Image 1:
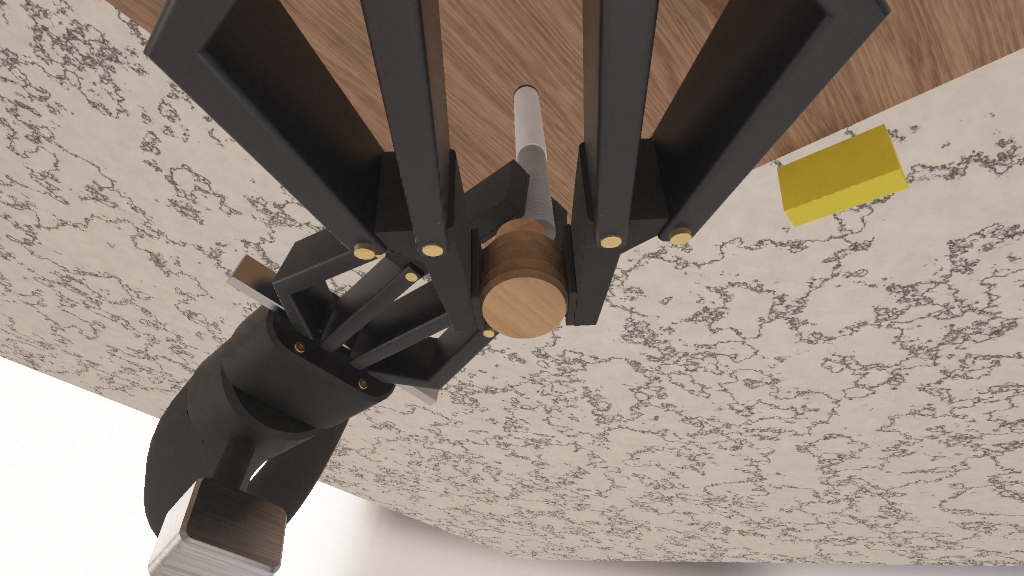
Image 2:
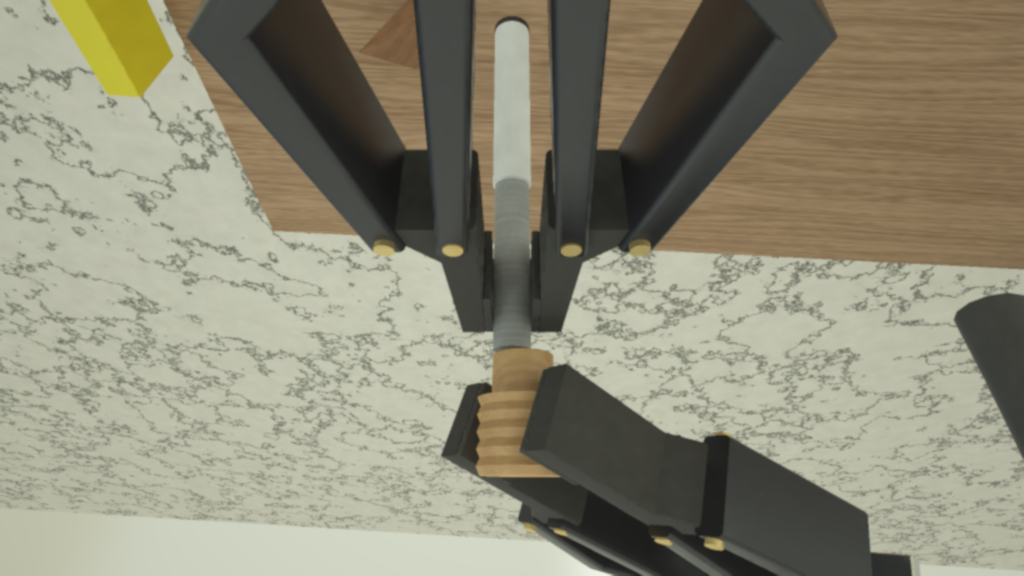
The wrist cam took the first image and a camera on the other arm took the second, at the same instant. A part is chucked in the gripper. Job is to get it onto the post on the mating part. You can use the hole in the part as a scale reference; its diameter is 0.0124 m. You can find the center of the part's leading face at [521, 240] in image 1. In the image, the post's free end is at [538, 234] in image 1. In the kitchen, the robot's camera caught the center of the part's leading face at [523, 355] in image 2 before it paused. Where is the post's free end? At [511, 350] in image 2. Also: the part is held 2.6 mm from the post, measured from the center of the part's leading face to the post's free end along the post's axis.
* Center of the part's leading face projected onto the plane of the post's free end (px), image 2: [522, 346]
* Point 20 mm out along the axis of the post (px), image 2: [511, 418]
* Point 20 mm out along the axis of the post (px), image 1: [541, 271]
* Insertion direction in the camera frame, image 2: [0.00, -0.94, 0.34]
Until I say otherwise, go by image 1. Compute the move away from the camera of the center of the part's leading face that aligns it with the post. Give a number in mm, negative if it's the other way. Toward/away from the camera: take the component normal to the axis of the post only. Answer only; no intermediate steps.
-0.4
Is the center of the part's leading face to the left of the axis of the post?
Yes
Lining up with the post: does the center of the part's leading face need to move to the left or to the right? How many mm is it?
Right, 5.6 mm
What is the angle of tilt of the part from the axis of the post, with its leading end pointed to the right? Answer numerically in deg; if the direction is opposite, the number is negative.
0
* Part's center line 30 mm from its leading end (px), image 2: [522, 463]
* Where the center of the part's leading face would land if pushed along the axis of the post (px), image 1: [521, 236]
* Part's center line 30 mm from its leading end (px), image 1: [524, 302]
